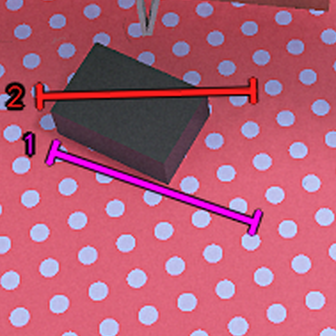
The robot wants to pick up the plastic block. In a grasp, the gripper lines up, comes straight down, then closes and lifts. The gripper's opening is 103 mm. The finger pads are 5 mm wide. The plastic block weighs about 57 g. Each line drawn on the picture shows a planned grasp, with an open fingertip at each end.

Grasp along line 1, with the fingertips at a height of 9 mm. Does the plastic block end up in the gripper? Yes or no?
No
